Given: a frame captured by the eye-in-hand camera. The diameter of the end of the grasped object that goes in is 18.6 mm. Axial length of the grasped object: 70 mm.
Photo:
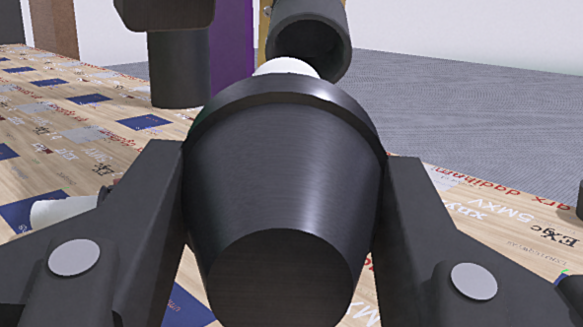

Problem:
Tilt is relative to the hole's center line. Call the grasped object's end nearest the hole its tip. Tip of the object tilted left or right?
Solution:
Left

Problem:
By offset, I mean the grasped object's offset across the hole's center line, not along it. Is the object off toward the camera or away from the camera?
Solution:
away from the camera

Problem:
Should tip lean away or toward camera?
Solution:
toward

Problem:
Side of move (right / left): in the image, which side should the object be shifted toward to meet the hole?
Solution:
Right

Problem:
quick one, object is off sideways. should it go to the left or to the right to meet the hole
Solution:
to the right
